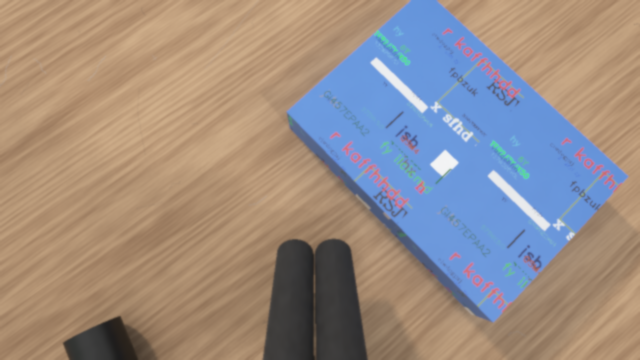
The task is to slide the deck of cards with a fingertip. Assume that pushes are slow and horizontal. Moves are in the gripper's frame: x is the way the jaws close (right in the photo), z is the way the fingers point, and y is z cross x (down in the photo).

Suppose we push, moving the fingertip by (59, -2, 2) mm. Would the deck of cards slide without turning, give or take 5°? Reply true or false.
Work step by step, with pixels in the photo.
The push goes from (314, 266) to (505, 253).
In the photo, it goes mostly right.
The center of mass is at (447, 150).
The push's line passes below the center of mass.
Pushing right, below the center of mass, turns it counterclockwise.
Answer: false

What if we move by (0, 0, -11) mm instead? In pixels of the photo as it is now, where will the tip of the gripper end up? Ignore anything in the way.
(314, 290)

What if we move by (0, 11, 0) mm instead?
(314, 294)

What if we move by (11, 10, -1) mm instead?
(348, 294)

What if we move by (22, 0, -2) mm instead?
(386, 269)
